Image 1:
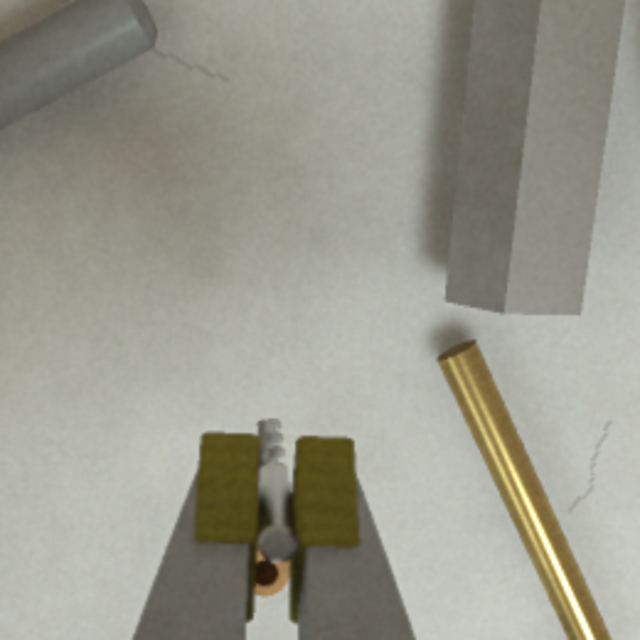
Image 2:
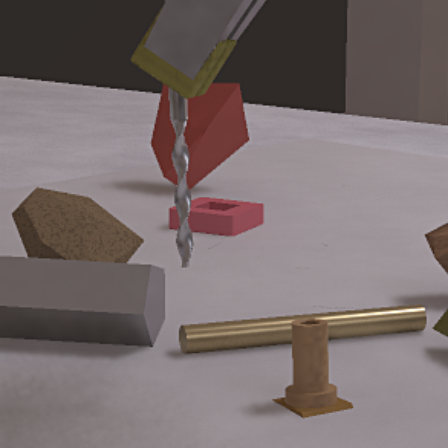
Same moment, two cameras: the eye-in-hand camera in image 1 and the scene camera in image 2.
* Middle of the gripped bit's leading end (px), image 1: (269, 424)
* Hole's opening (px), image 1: (264, 573)
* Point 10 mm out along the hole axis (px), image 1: (265, 592)
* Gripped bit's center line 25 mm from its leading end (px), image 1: (271, 459)
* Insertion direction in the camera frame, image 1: [-0.06, -0.28, 0.96]
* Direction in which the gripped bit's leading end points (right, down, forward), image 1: [-0.06, -0.28, 0.96]
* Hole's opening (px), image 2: (309, 322)
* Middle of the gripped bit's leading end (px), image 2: (185, 266)
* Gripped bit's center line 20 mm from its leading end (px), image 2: (182, 184)
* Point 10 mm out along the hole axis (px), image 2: (308, 282)
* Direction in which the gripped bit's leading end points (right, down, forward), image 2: [-0.01, 0.97, 0.24]
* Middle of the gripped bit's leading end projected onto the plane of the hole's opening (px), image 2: (188, 321)
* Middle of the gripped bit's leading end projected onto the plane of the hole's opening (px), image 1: (268, 409)
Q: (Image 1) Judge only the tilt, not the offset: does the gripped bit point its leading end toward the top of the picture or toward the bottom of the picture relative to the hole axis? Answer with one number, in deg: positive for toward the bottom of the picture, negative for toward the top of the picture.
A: 0
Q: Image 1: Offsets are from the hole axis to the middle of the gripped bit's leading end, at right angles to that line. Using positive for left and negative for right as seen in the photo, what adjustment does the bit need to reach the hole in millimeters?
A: +1 mm
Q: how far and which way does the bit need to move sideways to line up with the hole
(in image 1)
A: 1 mm left
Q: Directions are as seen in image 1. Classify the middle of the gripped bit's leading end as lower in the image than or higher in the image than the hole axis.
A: Higher
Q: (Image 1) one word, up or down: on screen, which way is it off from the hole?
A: up
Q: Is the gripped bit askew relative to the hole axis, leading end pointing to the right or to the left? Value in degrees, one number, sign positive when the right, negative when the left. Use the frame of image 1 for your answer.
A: 0
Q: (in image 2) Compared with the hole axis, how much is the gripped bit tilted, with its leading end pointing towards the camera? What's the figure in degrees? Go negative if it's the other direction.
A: 0
